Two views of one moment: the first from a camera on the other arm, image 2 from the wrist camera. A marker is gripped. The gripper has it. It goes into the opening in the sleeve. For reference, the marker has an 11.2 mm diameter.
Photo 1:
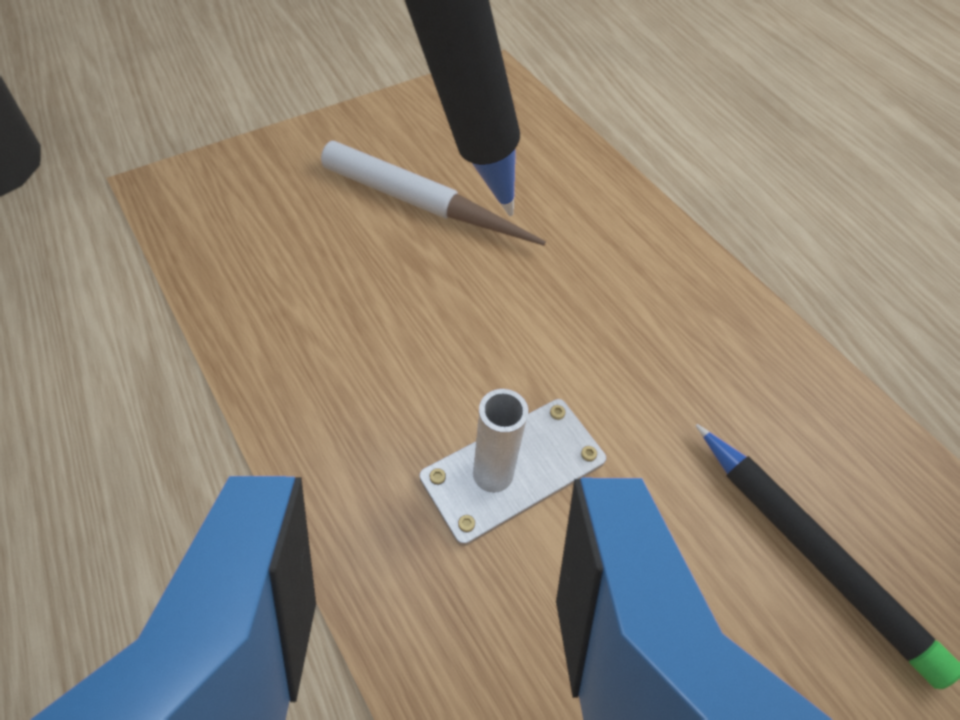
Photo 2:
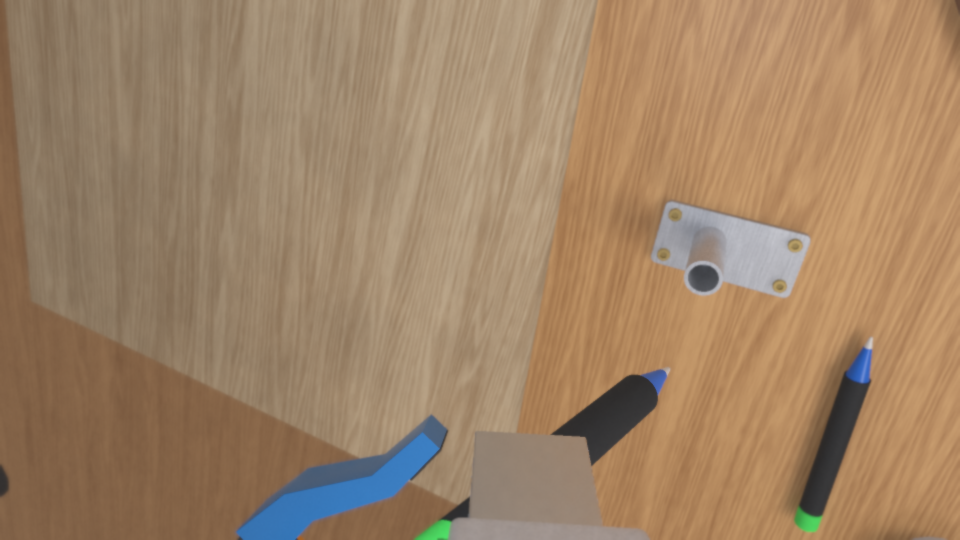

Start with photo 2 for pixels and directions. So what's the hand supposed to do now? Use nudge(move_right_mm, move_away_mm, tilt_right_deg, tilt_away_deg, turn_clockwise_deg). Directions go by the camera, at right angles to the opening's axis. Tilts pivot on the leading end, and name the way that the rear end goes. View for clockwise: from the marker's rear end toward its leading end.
nudge(5.3, 1.9, 17, 4, 0)
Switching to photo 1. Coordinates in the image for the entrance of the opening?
[503, 409]
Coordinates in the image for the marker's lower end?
[510, 214]
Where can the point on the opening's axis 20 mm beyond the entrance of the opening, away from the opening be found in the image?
[509, 374]
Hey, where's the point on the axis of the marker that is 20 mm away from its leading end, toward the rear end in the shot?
[489, 142]
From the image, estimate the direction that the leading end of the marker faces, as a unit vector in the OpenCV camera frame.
[0.23, 0.43, 0.87]
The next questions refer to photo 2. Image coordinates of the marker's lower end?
[668, 368]
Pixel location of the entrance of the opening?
[703, 278]
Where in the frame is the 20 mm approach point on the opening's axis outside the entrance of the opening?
[699, 297]
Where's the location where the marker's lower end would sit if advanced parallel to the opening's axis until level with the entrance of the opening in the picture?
[690, 271]
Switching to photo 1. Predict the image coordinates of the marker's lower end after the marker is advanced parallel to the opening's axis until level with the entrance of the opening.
[486, 414]
